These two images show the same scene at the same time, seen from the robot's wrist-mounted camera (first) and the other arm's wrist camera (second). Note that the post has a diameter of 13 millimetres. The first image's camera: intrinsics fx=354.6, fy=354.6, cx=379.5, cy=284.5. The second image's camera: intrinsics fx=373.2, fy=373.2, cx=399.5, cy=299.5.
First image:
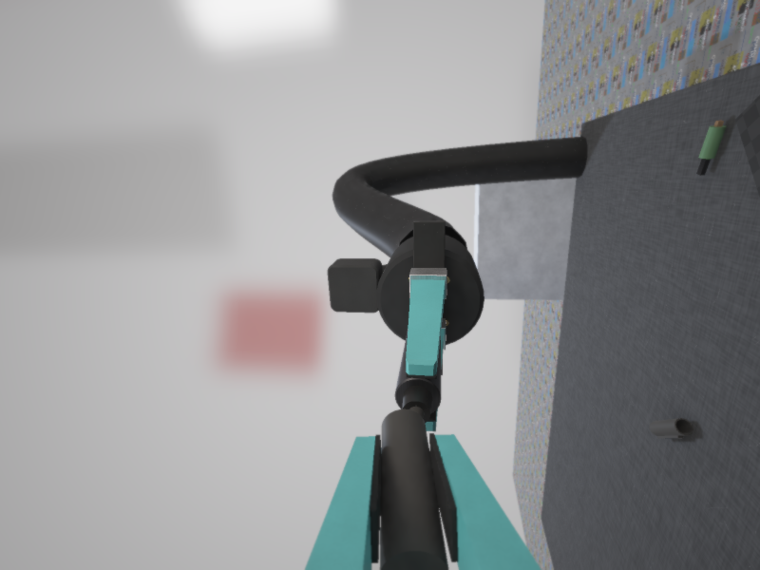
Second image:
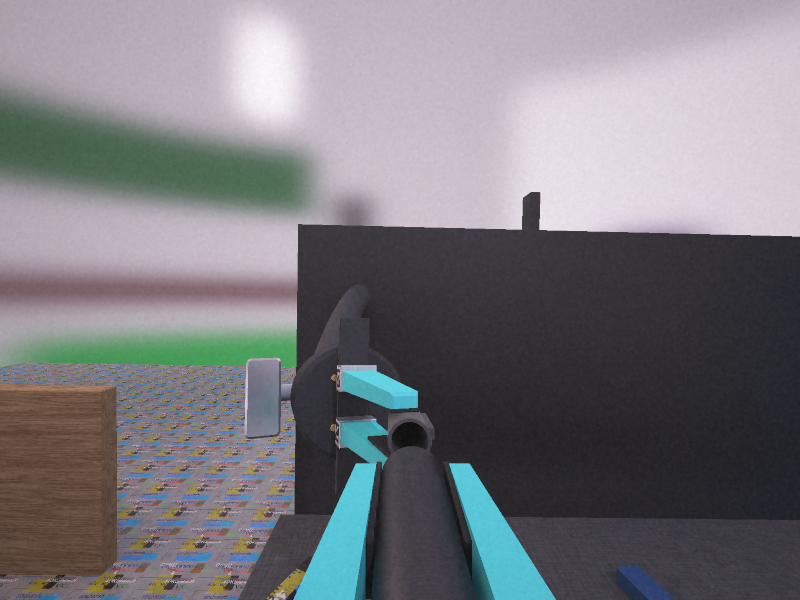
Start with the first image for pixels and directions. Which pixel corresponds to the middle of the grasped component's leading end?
x=403, y=427

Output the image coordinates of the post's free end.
x=415, y=424

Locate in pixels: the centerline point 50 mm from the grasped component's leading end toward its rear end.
x=413, y=560

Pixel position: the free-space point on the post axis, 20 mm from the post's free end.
x=411, y=464

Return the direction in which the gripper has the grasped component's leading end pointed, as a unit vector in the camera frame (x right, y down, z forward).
[0.01, -0.30, 0.95]

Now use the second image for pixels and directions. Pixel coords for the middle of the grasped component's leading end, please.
x=409, y=441

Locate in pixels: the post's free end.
x=409, y=455

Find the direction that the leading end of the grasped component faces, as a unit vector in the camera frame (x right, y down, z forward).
[0.03, -0.15, -0.99]

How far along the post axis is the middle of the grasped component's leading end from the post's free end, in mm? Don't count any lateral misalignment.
2.1 mm

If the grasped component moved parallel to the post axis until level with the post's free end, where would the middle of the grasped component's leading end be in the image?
x=409, y=443

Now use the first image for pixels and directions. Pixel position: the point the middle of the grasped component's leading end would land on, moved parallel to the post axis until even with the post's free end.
x=403, y=423

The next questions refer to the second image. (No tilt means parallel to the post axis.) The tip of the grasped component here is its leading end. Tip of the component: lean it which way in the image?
Left

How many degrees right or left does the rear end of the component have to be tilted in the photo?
2° right.

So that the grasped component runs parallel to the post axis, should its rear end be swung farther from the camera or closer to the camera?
Closer

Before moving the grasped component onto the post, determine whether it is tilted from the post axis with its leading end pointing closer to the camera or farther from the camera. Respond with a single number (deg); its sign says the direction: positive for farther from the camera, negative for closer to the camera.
-8

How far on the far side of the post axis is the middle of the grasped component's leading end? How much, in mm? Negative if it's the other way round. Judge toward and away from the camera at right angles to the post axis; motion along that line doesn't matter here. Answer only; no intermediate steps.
-4.4

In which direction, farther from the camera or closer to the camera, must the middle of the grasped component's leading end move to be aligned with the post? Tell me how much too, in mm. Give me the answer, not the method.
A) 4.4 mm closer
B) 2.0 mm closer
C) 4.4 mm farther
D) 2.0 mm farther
C
